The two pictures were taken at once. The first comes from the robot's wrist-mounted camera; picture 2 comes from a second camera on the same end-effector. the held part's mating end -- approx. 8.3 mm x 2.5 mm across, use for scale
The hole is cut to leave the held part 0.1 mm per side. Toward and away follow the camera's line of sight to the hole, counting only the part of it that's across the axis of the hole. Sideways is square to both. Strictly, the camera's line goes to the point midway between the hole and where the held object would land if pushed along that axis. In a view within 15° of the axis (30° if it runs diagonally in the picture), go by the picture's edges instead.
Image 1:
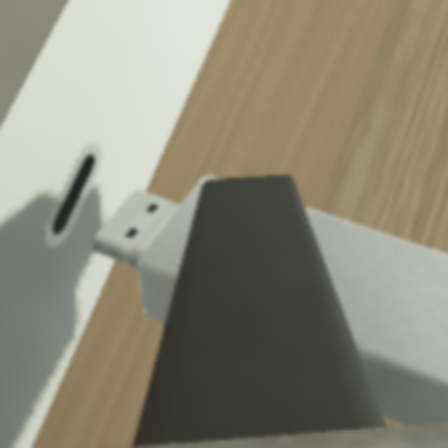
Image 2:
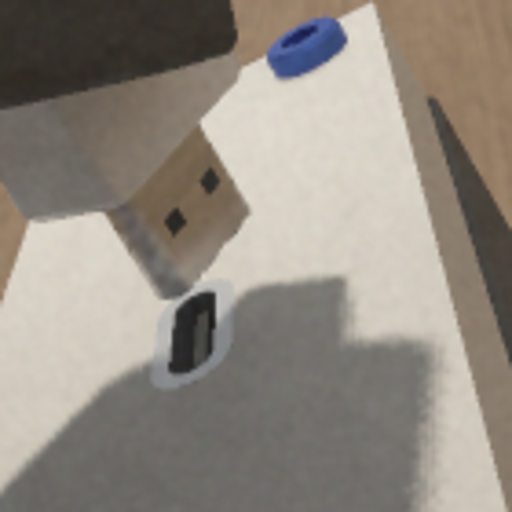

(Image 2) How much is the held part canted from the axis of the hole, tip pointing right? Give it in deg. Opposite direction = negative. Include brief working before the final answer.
Tip at [206, 255]
10 mm back along its center line: [111, 100]
If it were straight, that would be at [111, 100]
The difference has a component of 0.0 px left
At about 19.22 px/mm, that's 0.0 / 19.22 = 0.0 mm
Its rear end leans asin(0.0 / 10) = 0° that way
=> 0

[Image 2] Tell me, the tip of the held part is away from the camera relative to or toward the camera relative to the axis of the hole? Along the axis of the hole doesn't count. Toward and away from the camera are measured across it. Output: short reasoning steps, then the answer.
Image 2: tip at [206, 255], hole at [193, 331]
Image 1: tip at [115, 219], hole at [73, 193]
Let g be the gap along the axis, d the offset away from image 2's camera, and s the offset to the right in image 2
s ≈ 2.8 mm
In image 2 it looks 3.0 mm out along the axis: 0.91 g + 0.41 d - 0.01 s = 3.0
In image 1 it looks 1.0 mm across the axis (down is positive): -0.99 d - 0.16 s = 1.0
Solving: g = 4.0 mm, d = -1.5 mm
=> toward

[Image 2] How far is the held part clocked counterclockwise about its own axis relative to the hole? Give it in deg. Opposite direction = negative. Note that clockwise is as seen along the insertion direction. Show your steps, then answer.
Across its tip, its midline runs from [167, 302] to [243, 210]
Matched to the hole, that would run from [204, 291] to [209, 222]
So it's rolled about 32° clockwise
=> -32
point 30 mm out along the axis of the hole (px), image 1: [350, 295]
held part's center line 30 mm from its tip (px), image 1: [396, 324]
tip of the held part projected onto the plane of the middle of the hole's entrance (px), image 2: [243, 314]
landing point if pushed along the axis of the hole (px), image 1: [84, 207]
